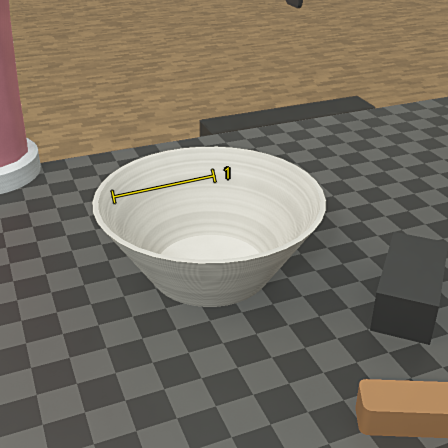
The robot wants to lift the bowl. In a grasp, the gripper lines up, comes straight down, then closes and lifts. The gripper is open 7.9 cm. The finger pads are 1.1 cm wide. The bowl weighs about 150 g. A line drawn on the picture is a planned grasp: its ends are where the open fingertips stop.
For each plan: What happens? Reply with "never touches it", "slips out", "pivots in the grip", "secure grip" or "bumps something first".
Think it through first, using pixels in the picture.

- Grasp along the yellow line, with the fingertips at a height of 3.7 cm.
Open fingertips: [113, 196] and [213, 175]
Way in: a finger hits the bowl at [213, 147].
Answer: bumps something first
